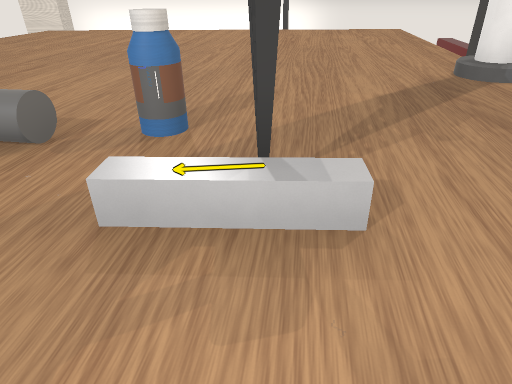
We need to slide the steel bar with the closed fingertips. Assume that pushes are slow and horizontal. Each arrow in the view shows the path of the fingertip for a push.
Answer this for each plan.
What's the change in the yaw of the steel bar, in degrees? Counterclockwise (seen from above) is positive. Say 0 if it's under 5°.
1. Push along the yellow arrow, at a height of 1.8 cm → 0
